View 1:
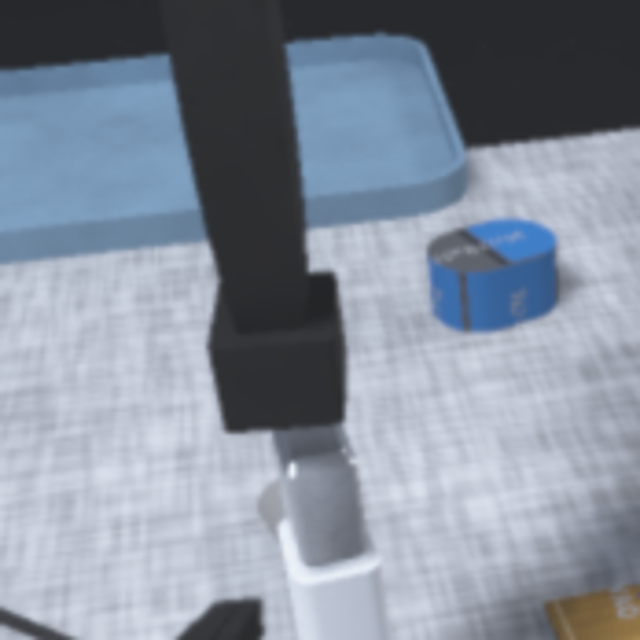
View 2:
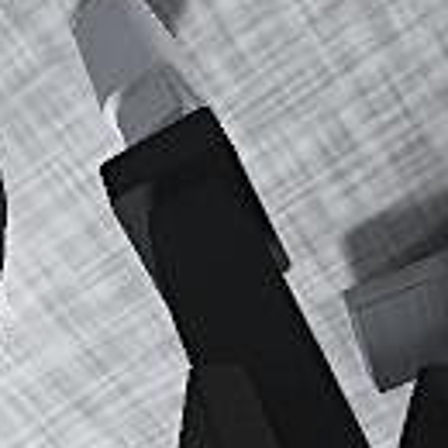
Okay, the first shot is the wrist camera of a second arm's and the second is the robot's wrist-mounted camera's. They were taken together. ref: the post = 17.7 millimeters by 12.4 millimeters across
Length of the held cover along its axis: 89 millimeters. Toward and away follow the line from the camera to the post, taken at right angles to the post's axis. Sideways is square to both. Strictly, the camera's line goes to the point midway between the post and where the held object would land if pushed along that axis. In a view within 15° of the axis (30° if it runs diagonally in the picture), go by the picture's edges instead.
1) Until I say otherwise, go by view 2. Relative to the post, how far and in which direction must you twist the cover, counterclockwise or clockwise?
Twist it 11.9° counterclockwise.

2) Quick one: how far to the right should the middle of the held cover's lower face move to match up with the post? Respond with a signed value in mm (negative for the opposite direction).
2.5

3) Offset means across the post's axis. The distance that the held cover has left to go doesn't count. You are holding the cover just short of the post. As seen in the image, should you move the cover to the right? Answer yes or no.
Yes

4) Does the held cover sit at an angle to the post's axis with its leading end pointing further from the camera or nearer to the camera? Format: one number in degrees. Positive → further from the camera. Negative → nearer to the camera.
0.0
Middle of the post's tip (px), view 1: (311, 434)
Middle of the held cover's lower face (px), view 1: (288, 391)
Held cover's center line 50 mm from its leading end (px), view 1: (237, 96)
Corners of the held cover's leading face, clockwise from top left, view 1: (234, 360), (347, 350), (346, 425), (223, 436)
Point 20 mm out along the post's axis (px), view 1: (294, 330)
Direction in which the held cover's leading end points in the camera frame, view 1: [0.04, 0.80, 0.60]
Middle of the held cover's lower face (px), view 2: (184, 197)
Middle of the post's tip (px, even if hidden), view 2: (187, 167)
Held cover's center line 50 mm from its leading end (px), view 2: (254, 348)
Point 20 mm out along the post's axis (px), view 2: (211, 215)
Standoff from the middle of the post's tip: 8.9 mm
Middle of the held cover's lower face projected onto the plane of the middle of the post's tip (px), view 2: (175, 176)
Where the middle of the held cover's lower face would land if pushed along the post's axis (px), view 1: (295, 436)
